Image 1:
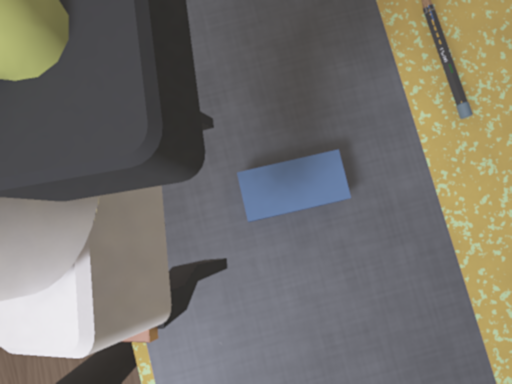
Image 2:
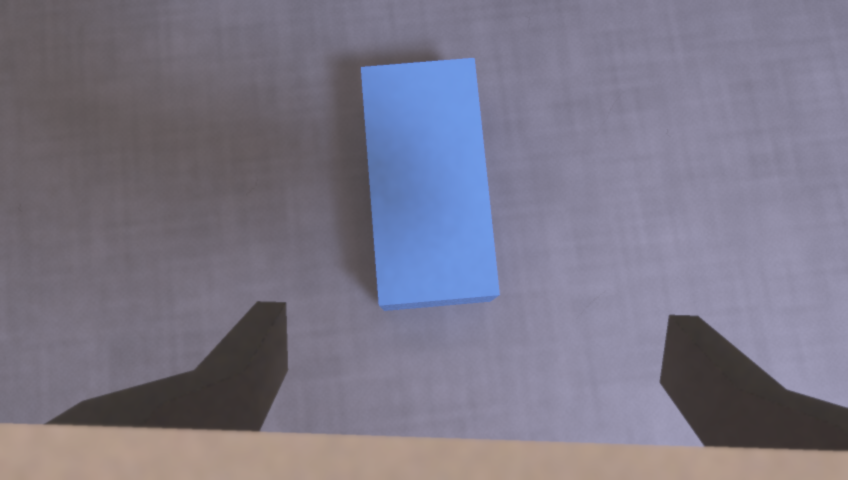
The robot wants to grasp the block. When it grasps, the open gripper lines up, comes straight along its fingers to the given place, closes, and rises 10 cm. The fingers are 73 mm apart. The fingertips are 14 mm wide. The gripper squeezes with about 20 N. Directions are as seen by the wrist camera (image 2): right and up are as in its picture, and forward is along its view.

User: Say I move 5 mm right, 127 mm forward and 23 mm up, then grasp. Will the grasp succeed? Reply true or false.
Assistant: true

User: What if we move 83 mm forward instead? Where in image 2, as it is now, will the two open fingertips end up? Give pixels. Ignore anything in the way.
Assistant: (341, 298) and (568, 306)

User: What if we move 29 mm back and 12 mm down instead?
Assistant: (246, 446) and (736, 462)

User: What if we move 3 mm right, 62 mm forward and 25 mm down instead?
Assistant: (343, 391) and (596, 399)

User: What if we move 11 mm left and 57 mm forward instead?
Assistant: (289, 307) and (549, 315)
